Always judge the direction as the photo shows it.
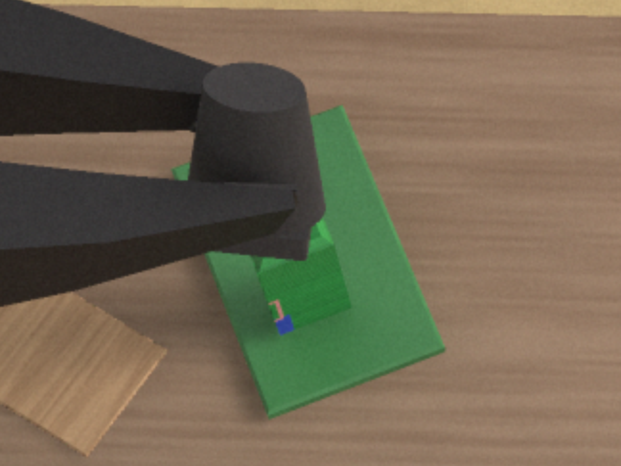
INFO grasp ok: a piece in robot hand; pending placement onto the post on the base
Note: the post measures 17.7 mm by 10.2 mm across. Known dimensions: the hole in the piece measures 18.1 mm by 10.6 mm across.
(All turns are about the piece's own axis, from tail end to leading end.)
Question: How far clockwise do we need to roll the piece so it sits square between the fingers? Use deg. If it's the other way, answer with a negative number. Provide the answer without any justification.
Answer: -16.9
